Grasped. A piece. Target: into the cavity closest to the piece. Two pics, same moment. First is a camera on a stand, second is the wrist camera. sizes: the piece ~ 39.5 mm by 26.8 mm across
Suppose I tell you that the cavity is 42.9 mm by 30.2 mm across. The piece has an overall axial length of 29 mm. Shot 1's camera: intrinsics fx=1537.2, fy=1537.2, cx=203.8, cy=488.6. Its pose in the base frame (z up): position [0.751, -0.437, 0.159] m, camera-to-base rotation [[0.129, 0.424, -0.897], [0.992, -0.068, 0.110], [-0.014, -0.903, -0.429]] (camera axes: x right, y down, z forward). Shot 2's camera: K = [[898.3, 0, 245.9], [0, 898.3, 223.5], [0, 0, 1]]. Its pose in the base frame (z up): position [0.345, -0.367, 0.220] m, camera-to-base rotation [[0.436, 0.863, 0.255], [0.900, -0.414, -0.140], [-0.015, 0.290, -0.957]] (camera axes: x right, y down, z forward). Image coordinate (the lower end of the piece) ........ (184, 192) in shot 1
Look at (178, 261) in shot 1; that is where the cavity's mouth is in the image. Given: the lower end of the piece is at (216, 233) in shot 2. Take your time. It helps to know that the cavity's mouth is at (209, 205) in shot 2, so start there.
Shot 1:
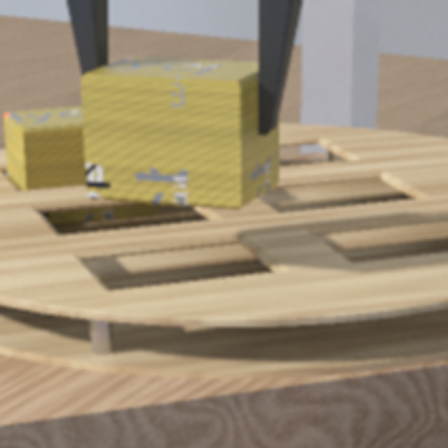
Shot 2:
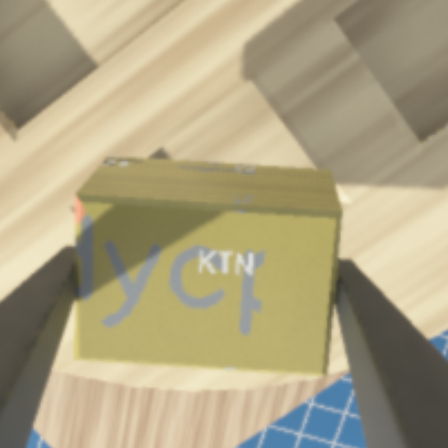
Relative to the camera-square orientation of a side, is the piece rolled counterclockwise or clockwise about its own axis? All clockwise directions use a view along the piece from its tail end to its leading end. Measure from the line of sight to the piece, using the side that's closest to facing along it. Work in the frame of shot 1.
clockwise

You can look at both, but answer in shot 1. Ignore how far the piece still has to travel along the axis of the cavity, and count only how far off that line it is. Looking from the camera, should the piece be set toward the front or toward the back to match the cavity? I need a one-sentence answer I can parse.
It should be set toward the back.

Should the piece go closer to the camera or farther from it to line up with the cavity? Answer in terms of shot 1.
Farther

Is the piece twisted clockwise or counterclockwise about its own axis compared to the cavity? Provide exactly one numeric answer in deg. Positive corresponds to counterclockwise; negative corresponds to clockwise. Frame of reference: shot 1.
-40

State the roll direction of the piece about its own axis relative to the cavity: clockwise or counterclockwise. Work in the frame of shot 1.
clockwise

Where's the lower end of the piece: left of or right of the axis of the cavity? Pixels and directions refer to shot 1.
right

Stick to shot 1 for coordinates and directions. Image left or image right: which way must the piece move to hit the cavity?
Image left
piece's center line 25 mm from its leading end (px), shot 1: (181, 87)
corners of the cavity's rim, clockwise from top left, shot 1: (79, 254), (239, 236), (281, 269), (110, 288)
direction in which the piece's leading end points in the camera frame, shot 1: [0.02, 0.91, 0.41]
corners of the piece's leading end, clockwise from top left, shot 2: (114, 160), (325, 173), (314, 304), (112, 291)
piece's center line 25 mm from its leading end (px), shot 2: (206, 279)
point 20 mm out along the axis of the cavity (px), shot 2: (203, 235)
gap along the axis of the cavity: 17.7 mm
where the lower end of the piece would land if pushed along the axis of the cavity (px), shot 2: (220, 207)
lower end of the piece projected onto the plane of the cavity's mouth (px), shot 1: (185, 262)
